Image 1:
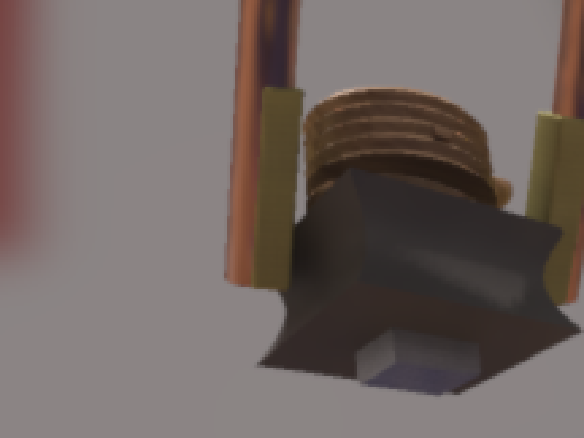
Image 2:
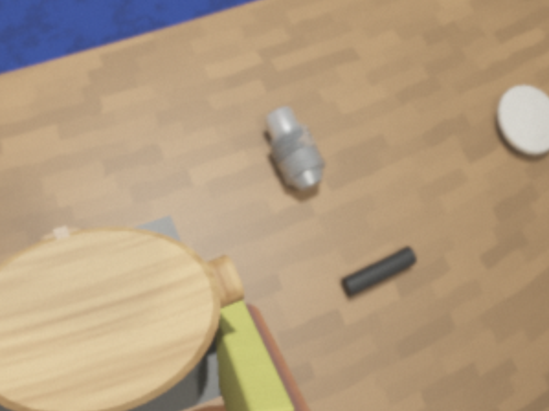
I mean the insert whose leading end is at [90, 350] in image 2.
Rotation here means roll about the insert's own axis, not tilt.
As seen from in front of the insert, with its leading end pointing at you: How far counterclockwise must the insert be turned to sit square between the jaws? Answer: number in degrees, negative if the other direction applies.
18
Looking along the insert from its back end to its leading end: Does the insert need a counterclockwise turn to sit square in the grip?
no
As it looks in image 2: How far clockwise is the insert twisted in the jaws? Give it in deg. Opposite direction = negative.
-18
